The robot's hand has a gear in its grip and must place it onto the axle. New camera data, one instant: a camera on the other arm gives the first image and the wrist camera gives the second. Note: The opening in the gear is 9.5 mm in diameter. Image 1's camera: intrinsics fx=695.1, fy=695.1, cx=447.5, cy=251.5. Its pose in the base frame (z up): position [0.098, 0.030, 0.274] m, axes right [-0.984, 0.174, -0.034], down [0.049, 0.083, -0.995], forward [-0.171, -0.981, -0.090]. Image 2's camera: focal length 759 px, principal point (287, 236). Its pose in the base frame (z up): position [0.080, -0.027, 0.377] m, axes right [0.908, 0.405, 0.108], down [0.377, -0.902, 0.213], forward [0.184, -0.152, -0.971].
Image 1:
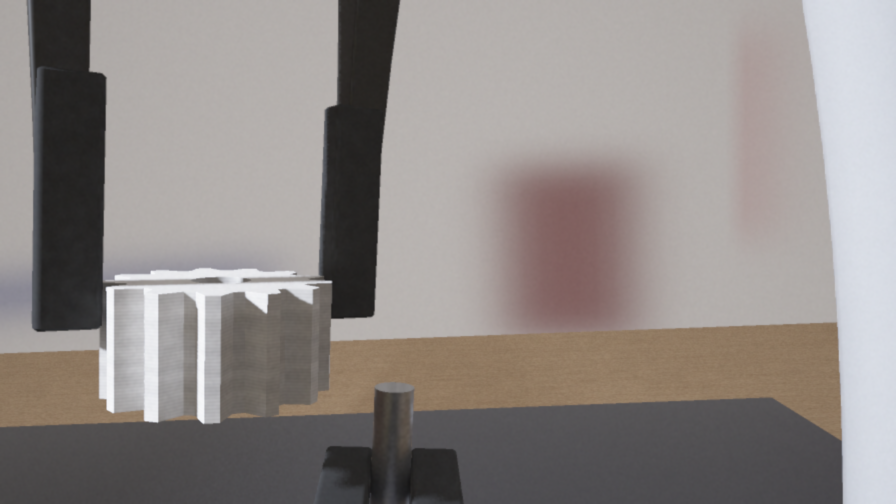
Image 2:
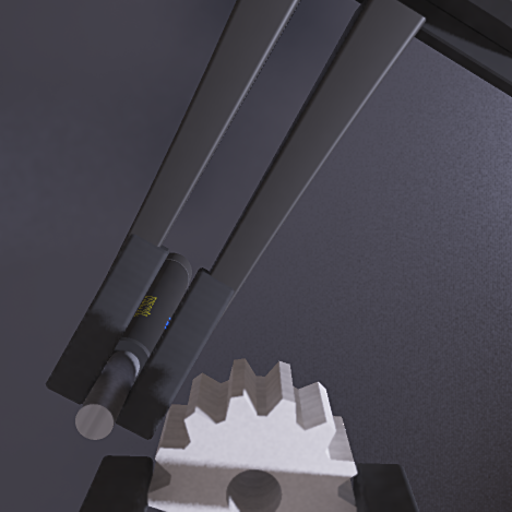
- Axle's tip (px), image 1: (394, 387)
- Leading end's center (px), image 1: (220, 388)
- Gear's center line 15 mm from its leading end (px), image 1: (221, 299)
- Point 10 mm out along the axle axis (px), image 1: (396, 334)
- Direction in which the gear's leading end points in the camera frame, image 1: [-0.03, 1.00, 0.08]
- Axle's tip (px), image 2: (94, 422)
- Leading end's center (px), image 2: (253, 446)
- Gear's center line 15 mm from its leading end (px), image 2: (253, 485)
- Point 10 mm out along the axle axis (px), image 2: (82, 445)
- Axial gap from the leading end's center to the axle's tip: 2.0 mm
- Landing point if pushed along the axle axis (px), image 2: (253, 441)
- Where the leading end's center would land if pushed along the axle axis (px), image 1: (219, 400)
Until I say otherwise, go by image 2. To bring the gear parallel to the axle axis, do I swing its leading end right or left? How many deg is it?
Right, 1°
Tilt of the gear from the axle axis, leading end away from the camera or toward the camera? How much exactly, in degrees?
0°
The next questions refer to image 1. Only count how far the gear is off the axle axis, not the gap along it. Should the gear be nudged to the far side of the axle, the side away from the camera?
Yes
